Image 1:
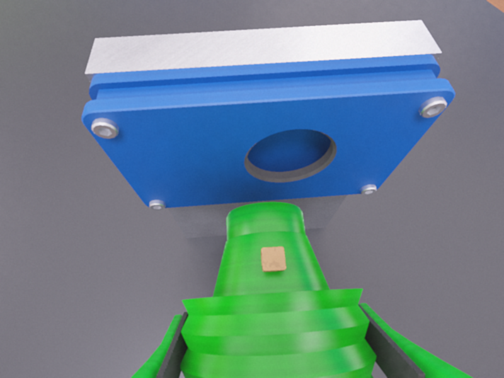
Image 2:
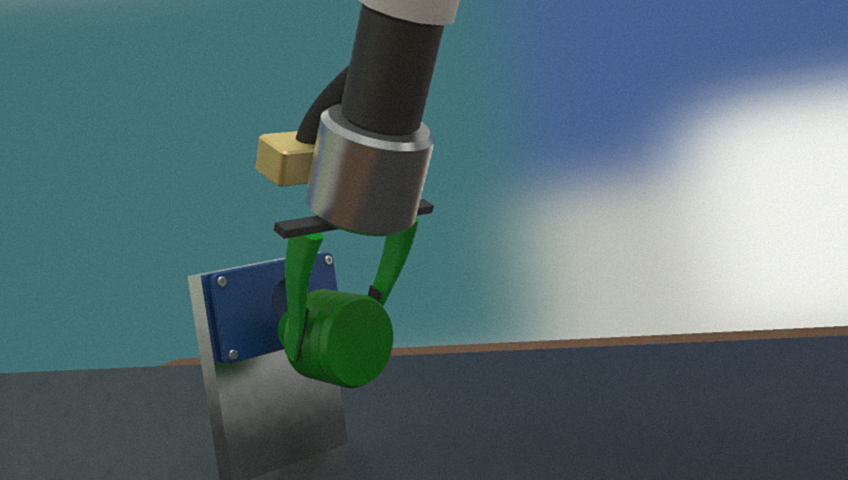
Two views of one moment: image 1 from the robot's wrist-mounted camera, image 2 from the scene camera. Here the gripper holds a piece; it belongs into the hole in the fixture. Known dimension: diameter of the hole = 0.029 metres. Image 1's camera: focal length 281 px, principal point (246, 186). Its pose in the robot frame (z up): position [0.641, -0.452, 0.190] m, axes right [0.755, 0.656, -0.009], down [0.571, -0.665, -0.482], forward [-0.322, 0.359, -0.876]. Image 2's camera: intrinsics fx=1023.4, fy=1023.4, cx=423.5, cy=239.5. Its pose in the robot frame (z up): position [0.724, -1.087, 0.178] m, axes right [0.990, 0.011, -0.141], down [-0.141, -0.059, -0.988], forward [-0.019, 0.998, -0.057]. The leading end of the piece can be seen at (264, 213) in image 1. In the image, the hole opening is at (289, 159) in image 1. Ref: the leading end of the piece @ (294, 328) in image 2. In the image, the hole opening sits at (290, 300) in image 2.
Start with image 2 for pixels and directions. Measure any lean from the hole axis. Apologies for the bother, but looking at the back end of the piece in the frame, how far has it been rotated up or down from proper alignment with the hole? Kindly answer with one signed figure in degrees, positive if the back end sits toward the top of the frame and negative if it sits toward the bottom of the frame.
-7°
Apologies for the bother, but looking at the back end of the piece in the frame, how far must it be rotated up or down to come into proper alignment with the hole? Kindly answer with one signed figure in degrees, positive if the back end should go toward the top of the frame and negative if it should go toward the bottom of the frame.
+7°
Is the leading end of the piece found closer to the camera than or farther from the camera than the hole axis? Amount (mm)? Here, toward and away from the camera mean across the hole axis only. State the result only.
5.9 mm closer
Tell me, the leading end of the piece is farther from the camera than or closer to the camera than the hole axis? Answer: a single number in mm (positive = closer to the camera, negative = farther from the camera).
5.9
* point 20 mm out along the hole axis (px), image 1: (299, 213)
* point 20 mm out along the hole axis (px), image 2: (309, 299)
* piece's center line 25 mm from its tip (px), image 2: (317, 333)
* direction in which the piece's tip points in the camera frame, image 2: [-0.69, -0.06, 0.72]
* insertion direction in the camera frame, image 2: [-0.70, 0.06, 0.72]
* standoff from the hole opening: 11.7 mm
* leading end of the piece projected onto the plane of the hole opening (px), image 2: (283, 328)
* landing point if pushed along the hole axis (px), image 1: (260, 186)
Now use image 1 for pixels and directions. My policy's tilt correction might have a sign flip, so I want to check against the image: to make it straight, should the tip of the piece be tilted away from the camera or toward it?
The tip should be tilted away from the camera.
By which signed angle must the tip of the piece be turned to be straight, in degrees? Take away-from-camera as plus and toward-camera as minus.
+6°
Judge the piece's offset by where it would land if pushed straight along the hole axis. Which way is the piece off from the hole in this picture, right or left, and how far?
Left, 11.8 mm
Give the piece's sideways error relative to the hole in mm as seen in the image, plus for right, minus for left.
-11.8 mm
